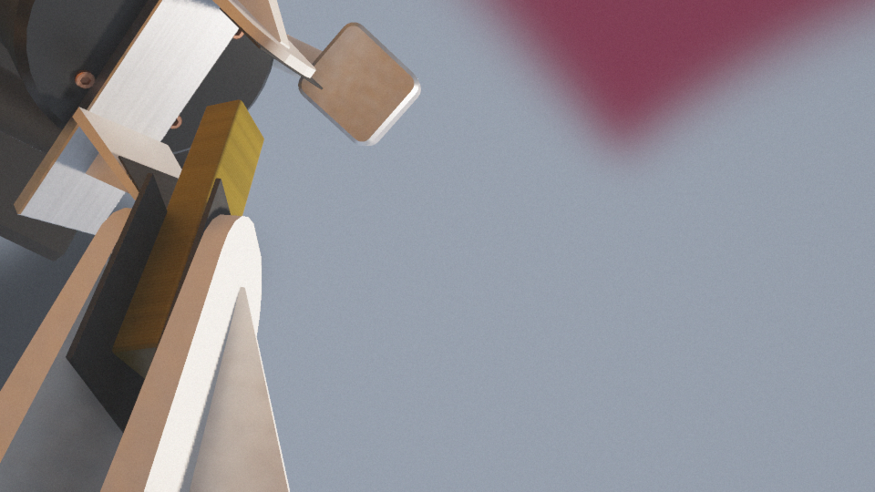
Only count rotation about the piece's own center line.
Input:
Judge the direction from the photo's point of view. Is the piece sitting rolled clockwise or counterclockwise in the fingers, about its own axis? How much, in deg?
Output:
18° counterclockwise

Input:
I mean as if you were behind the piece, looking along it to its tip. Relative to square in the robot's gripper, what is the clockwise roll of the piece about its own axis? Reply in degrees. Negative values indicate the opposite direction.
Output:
-18

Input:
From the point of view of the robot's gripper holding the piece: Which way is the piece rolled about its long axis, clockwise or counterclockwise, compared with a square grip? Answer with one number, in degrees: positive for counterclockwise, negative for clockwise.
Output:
18
